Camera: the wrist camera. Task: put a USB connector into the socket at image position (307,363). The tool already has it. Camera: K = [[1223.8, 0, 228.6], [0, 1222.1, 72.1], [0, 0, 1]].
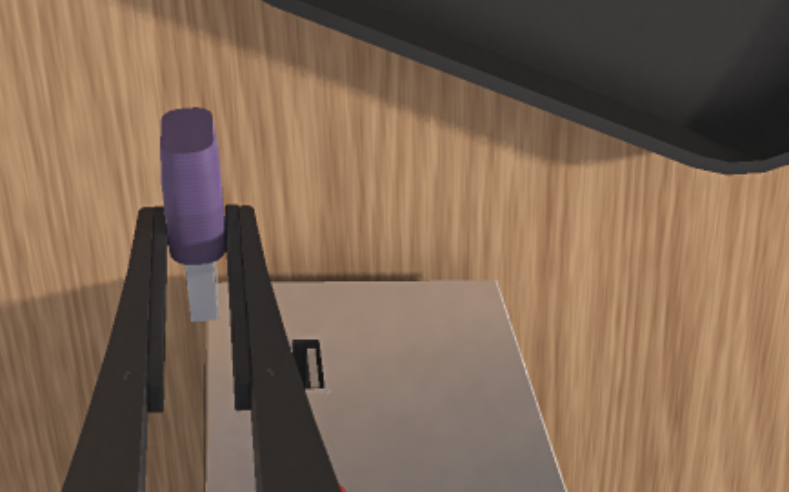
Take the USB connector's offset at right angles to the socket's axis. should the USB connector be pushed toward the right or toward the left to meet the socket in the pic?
toward the right
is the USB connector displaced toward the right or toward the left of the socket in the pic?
toward the left
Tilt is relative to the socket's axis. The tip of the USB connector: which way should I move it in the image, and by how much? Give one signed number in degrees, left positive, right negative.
4.2°
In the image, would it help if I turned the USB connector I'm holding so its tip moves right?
No
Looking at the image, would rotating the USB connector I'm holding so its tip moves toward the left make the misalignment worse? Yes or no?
No
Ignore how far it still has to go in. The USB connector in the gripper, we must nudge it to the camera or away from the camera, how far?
To the camera, 0.9 mm.
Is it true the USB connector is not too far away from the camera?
No
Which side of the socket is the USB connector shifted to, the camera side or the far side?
The far side, 0.9 mm.
